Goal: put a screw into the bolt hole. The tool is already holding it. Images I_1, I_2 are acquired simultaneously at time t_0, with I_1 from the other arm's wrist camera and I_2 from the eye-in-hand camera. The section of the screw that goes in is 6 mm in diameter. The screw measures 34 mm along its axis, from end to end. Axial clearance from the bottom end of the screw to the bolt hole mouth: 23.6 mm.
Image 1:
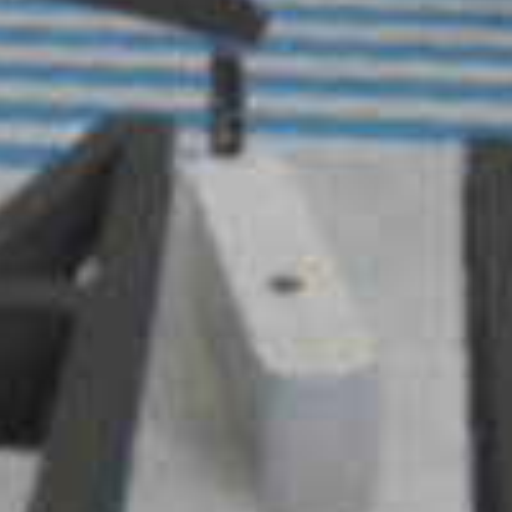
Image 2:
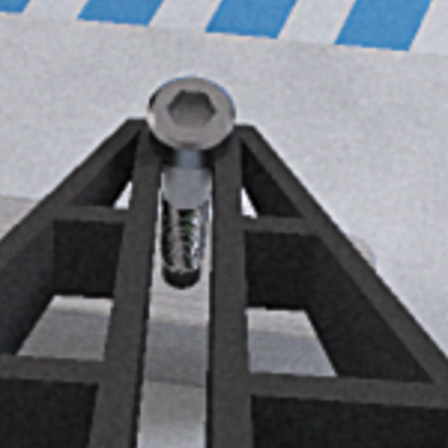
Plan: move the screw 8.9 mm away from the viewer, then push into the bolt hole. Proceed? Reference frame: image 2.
Yes. It's already straight, so go ahead.

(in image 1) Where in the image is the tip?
[228, 153]

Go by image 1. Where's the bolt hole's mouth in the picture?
[284, 284]

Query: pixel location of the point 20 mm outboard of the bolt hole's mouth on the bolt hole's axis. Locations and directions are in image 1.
[284, 169]

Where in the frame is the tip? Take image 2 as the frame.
[182, 253]

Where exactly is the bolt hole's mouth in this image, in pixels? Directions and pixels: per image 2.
[181, 270]

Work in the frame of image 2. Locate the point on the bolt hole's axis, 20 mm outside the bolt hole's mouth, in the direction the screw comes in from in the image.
[185, 207]

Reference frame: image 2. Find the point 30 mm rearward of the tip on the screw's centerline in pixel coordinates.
[190, 127]

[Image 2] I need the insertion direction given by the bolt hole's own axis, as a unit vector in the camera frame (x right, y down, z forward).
[0.02, 0.48, 0.88]

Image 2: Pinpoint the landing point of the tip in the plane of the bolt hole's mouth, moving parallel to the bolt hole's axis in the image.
[178, 324]

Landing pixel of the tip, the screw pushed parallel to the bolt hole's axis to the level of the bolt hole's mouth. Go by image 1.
[230, 290]
